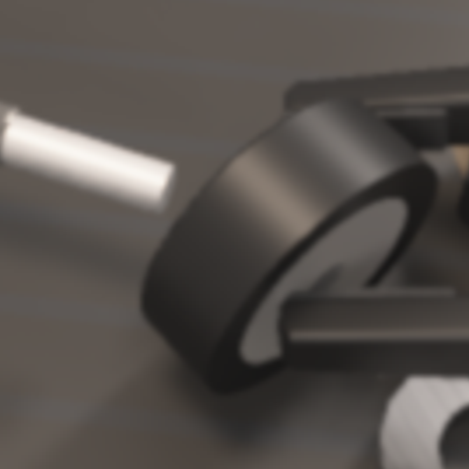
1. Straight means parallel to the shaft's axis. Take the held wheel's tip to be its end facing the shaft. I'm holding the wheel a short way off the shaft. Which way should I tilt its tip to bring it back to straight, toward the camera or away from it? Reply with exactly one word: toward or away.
toward
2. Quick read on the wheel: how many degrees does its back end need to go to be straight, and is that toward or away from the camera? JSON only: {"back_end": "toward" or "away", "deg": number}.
{"back_end": "away", "deg": 14}
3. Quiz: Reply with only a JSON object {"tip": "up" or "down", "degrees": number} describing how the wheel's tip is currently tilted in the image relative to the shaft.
{"tip": "up", "degrees": 25}
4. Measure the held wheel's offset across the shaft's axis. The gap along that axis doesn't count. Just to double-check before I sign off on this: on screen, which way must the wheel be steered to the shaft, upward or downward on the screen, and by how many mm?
Downward, 1.1 mm
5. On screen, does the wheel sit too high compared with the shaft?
Yes
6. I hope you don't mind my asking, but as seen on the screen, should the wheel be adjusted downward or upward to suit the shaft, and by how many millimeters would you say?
Downward, 1.1 mm
